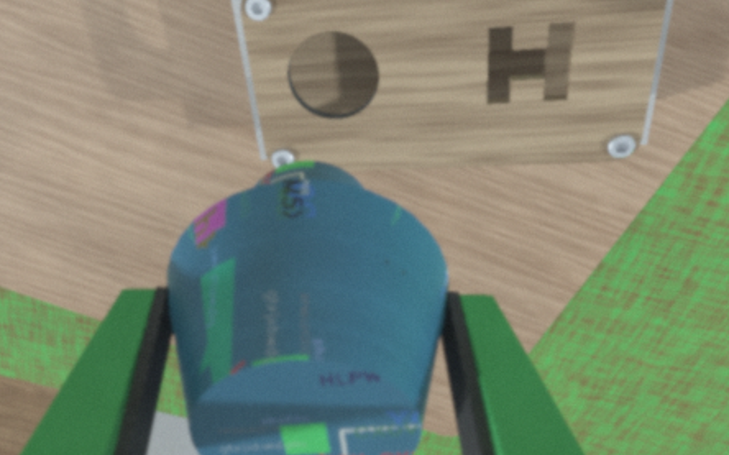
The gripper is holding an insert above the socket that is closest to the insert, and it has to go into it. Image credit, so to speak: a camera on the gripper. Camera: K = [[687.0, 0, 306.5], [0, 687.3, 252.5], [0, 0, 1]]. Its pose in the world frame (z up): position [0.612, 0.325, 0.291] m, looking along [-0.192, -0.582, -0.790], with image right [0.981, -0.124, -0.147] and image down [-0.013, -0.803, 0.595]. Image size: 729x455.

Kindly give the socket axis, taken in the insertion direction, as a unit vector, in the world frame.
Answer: [0.00, 0.00, -1.00]
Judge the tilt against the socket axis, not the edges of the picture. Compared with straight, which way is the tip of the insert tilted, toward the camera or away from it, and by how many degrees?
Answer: Toward the camera, 1.9°
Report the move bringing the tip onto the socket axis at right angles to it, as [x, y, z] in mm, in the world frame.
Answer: [-3.0, 0.5, 0.0]
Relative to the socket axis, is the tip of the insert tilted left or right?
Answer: Left
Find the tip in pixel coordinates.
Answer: (308, 210)
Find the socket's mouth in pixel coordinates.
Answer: (333, 76)
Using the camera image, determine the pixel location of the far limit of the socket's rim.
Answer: (321, 117)
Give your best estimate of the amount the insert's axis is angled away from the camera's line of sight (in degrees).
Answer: 37.2 degrees
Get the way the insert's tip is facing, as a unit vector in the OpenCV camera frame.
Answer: [0.01, -0.65, 0.76]
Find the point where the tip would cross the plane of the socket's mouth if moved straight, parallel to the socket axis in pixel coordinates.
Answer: (343, 77)
